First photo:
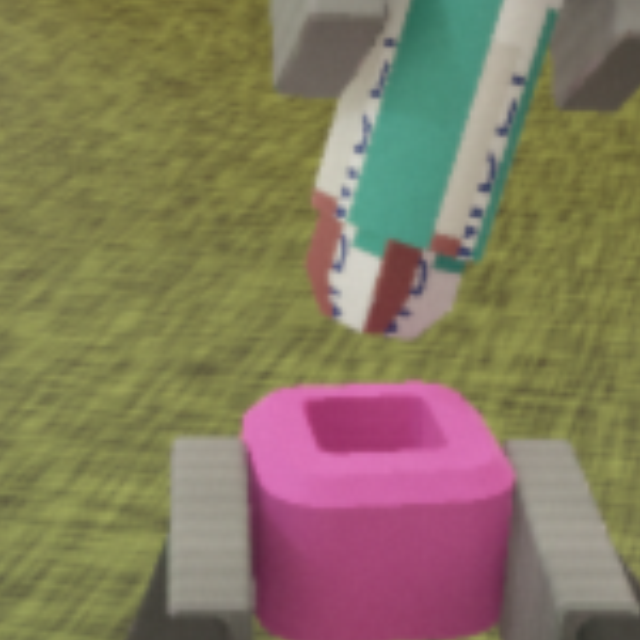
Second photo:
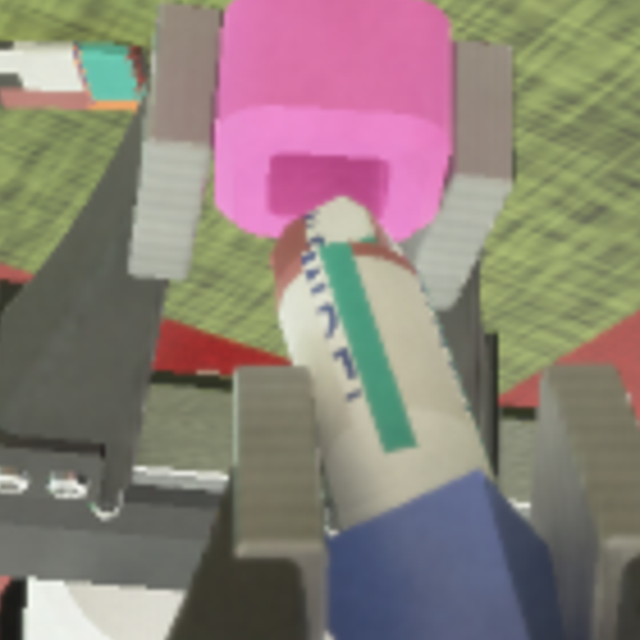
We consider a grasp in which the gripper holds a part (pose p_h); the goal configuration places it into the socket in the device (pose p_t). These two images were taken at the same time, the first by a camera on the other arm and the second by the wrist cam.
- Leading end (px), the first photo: (366, 325)
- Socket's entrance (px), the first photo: (373, 423)
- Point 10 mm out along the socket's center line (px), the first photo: (378, 320)
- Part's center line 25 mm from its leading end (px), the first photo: (446, 56)
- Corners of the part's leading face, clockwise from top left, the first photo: (317, 310), (369, 318), (415, 340), (362, 332)
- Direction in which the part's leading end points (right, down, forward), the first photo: [-0.27, 0.93, 0.24]
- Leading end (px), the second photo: (328, 227)
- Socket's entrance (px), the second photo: (327, 188)
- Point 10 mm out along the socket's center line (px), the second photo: (324, 276)
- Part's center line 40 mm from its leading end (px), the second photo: (449, 591)
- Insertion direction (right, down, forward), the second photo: [0.03, -0.89, 0.45]
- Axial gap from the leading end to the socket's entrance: 8 mm
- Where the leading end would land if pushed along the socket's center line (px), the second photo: (330, 160)
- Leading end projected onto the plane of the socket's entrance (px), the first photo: (362, 400)
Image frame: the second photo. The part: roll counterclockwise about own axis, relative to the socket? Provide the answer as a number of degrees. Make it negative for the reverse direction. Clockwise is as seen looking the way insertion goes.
27
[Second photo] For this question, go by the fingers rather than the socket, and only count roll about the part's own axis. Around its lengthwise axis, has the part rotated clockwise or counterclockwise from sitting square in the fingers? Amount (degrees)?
Counterclockwise, 27°
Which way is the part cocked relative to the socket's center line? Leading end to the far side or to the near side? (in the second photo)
Far side
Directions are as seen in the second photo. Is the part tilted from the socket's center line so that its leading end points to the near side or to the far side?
Far side
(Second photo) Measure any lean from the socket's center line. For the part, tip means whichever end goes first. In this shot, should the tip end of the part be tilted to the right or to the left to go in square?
It should be tilted to the right.
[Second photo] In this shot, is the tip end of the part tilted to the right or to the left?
It's tilted to the left.
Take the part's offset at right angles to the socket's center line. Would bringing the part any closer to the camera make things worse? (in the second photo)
Yes
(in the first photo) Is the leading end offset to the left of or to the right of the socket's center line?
Left
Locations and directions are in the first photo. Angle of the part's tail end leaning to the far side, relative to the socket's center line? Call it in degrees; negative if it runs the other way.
13
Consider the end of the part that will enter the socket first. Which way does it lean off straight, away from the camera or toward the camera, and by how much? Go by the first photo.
Toward the camera, 13°
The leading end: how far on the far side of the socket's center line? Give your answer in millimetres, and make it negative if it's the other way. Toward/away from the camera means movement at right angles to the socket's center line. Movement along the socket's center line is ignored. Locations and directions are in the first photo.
5
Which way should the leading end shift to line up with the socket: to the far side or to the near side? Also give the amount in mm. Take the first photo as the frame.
Near side, 5 mm
